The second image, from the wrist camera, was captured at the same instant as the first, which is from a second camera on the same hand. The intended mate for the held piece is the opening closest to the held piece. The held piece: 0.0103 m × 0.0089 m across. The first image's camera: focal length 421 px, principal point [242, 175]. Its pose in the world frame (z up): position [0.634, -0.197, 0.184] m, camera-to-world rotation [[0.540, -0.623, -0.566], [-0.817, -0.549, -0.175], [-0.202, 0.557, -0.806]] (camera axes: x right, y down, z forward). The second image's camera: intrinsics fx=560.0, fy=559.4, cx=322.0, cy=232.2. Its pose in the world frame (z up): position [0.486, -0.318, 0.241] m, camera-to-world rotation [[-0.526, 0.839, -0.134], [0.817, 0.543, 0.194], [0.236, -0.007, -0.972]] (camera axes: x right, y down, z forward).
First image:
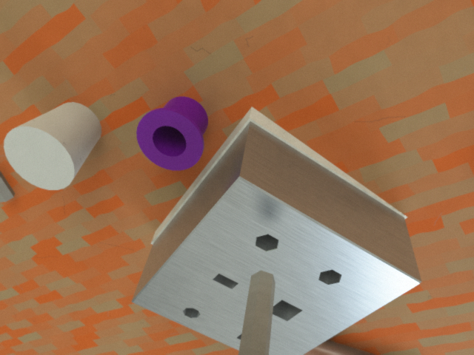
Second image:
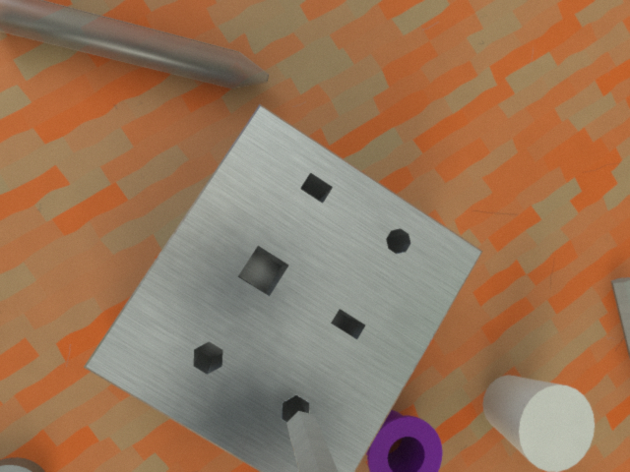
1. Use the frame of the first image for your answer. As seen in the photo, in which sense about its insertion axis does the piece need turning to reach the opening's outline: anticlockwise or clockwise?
clockwise

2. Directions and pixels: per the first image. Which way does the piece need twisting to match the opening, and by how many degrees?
Clockwise, 16°

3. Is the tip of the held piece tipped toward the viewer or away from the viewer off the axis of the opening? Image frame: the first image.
away

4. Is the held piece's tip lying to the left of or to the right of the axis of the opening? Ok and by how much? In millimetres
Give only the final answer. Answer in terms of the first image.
0.1 mm left
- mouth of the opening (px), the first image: [266, 243]
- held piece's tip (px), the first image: [263, 279]
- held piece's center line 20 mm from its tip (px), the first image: [258, 319]
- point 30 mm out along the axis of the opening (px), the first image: [261, 301]
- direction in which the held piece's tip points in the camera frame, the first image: [0.13, -0.52, 0.85]
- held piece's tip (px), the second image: [302, 426]
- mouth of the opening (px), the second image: [295, 411]
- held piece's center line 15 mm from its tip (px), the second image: [309, 447]
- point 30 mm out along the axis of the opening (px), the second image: [306, 436]
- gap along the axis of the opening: 19.8 mm
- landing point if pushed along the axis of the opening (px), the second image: [296, 410]
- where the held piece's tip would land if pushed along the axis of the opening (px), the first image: [266, 243]
